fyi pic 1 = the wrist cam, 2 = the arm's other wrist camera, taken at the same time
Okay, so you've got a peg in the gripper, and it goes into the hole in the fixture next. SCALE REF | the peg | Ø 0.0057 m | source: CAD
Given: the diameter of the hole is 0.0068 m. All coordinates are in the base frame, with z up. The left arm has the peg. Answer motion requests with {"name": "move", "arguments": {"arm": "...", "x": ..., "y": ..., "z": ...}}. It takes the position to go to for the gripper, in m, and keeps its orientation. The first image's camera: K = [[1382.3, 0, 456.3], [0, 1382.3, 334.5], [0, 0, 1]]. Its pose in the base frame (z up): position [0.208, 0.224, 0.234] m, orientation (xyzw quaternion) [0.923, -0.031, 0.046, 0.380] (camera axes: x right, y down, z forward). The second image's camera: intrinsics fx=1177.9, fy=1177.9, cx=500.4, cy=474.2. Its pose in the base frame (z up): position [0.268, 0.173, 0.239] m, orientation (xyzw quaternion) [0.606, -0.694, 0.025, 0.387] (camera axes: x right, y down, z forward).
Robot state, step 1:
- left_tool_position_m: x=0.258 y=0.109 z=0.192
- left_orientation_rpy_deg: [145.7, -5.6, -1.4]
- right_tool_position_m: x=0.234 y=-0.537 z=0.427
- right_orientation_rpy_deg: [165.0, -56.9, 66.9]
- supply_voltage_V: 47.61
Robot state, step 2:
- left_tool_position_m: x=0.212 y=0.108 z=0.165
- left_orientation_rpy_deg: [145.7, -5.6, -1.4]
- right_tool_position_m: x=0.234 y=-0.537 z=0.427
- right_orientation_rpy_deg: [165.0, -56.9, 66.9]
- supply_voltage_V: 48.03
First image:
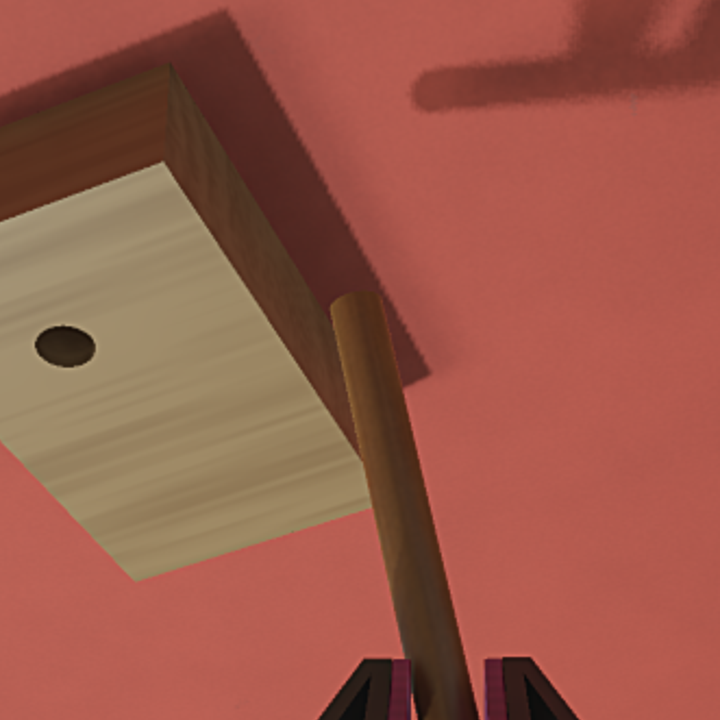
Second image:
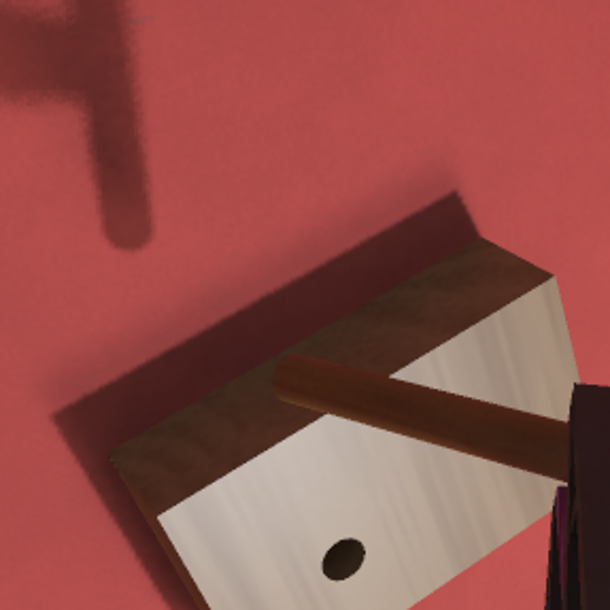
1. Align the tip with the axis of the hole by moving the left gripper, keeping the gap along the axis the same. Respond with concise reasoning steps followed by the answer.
Now at x=0.212 y=0.108 z=0.165
Move by x=-0.034 y=-0.010 z=0.000
x: 0.212 - 0.034 = 0.178
y: 0.108 - 0.010 = 0.098
z: 0.165 + 0.000 = 0.165
Answer: {"name": "move", "arguments": {"arm": "left", "x": 0.178, "y": 0.098, "z": 0.165}}

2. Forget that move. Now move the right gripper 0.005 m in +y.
{"name": "move", "arguments": {"arm": "right", "x": 0.234, "y": -0.532, "z": 0.427}}
